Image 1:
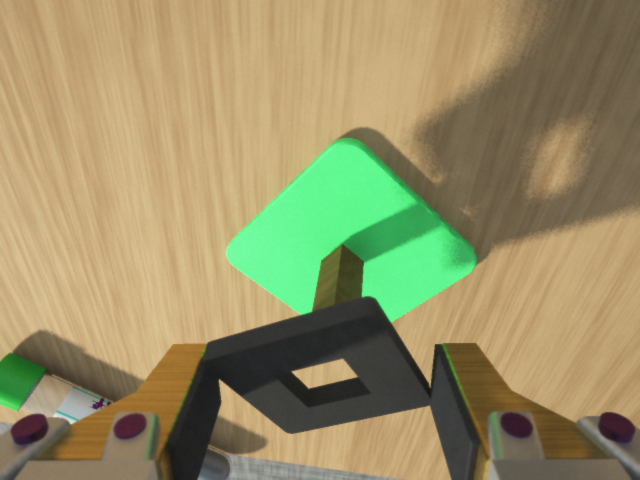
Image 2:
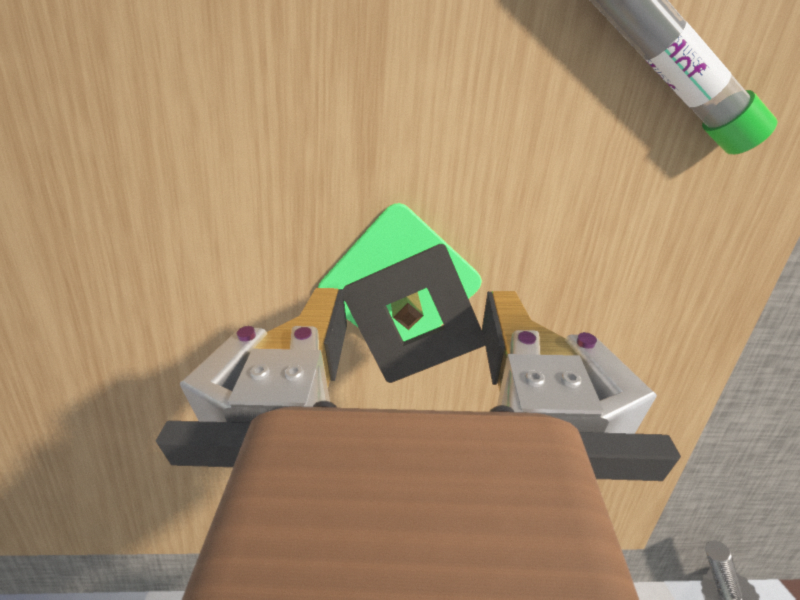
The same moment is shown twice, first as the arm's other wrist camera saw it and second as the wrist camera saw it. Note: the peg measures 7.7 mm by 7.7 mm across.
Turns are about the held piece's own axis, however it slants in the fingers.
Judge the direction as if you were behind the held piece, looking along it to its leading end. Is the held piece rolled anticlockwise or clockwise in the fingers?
Anticlockwise
